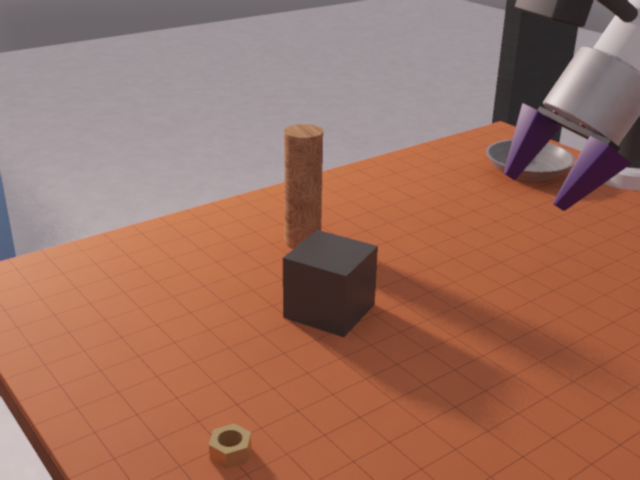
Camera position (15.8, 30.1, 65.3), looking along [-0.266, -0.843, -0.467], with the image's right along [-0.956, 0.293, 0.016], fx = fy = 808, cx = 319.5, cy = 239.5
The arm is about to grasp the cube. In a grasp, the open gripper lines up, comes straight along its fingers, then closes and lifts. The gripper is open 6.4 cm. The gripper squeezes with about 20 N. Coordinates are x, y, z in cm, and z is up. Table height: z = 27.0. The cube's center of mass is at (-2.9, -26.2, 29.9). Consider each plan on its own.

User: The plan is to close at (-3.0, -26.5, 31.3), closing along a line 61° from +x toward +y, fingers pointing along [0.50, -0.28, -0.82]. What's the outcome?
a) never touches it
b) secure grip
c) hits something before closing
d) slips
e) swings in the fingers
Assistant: c

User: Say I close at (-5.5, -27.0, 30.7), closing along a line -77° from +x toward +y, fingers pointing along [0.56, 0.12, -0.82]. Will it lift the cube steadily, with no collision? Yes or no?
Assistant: No
